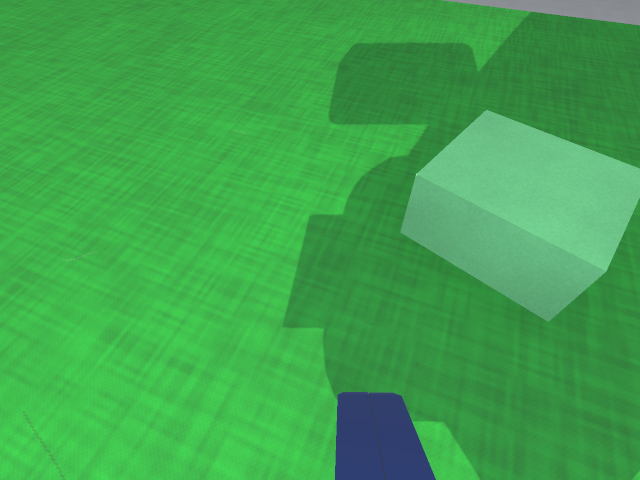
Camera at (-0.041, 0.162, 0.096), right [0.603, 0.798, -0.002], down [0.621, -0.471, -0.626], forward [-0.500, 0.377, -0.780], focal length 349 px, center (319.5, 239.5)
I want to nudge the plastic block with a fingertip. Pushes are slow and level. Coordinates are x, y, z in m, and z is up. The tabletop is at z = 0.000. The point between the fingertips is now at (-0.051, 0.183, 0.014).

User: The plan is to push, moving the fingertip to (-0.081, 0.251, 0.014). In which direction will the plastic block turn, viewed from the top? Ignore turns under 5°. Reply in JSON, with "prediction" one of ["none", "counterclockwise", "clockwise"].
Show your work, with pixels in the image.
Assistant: The push goes from (368, 400) to (458, 194).
In the image, it goes mostly up.
The center of mass is at (514, 205).
The push's line passes left of the center of mass.
Pushing up, left of the center of mass, turns it clockwise.
Answer: {"prediction": "clockwise"}
